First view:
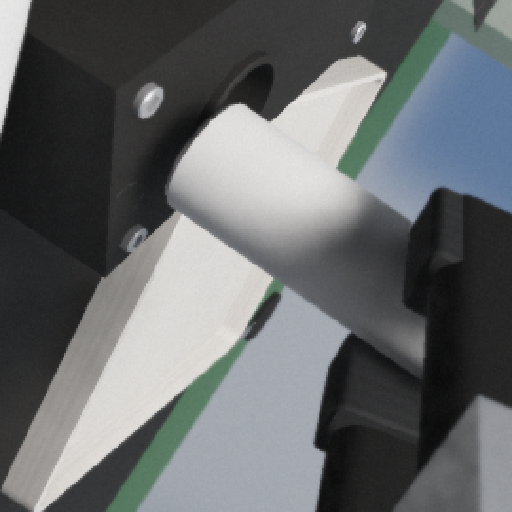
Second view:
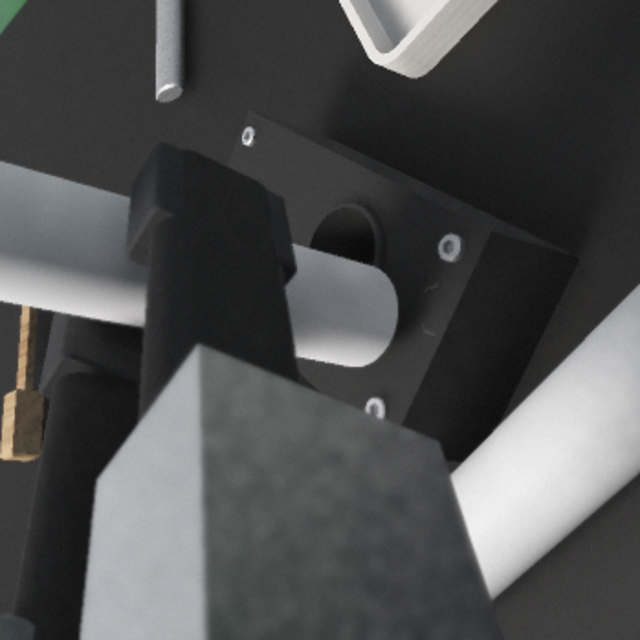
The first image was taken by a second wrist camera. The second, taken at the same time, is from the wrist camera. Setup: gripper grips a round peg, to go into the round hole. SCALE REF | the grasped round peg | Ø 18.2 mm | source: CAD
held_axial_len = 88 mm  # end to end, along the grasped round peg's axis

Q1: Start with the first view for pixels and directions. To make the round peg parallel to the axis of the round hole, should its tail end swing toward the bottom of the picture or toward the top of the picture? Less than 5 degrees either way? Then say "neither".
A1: neither
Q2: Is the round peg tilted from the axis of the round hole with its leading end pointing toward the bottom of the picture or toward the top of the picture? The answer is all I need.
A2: up
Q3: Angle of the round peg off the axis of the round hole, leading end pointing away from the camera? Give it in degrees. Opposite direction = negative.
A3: -1
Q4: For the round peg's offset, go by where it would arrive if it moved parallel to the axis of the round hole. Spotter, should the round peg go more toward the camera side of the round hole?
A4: No
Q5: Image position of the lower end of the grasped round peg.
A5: (202, 152)
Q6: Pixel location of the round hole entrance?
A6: (239, 113)
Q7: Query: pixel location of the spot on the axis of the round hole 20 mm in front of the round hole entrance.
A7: (341, 180)
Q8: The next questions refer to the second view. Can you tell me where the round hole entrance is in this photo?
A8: (339, 254)
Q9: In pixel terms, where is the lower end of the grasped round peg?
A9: (362, 316)
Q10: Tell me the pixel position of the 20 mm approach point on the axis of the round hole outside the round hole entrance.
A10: (258, 234)
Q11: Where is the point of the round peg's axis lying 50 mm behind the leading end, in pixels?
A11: (121, 259)
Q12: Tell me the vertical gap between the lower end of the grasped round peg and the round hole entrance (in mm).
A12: 3.2 mm
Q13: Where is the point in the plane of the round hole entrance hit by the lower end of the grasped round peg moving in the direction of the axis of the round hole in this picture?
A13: (375, 318)
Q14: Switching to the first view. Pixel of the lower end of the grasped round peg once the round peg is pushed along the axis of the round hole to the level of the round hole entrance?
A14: (184, 140)
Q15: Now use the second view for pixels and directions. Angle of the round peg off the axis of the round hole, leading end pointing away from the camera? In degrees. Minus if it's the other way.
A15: 1
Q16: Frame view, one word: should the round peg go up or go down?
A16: up
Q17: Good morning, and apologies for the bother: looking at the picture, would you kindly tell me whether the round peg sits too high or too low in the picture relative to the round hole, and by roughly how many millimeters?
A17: Too low, by 10.3 mm
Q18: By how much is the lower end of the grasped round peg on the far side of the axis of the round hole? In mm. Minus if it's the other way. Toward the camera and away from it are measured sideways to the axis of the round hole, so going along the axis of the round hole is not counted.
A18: -12.8
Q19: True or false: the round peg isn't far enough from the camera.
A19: True
